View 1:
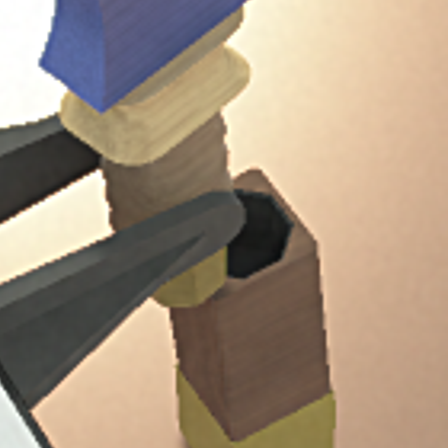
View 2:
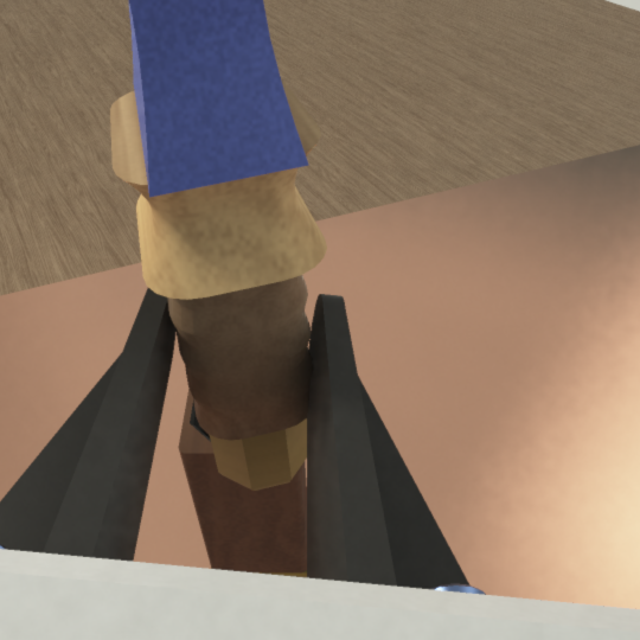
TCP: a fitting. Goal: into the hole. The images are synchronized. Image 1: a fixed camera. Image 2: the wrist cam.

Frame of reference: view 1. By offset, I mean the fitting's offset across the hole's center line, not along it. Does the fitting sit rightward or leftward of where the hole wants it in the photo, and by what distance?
Leftward, 11.1 mm

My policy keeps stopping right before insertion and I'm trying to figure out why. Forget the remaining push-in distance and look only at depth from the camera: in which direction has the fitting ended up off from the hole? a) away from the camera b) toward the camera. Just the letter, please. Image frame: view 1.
b

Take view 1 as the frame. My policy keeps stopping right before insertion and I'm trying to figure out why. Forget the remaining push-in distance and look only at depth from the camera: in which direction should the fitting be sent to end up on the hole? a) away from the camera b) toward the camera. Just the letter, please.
a

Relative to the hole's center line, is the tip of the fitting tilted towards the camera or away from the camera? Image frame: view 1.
Towards

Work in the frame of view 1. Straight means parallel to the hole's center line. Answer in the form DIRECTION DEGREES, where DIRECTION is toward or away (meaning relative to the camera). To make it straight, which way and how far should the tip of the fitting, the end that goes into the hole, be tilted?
away 1.9

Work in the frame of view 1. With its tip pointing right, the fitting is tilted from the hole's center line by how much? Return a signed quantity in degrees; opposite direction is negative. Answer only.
-0.6
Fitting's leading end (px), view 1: (180, 274)
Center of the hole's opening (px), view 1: (235, 233)
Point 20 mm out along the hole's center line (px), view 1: (226, 163)
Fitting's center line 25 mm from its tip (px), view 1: (167, 182)
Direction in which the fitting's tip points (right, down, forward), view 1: [0.05, 0.51, 0.86]
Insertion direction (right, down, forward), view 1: [0.05, 0.48, 0.87]
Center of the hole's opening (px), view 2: (241, 406)
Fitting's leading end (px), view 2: (262, 452)
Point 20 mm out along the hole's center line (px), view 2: (230, 332)
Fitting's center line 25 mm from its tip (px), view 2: (245, 350)
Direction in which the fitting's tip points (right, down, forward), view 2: [0.12, 0.77, 0.63]
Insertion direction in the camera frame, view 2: [0.10, 0.76, 0.65]
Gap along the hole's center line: 3.5 mm
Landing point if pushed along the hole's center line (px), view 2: (264, 464)
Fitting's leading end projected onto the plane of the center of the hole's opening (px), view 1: (182, 285)
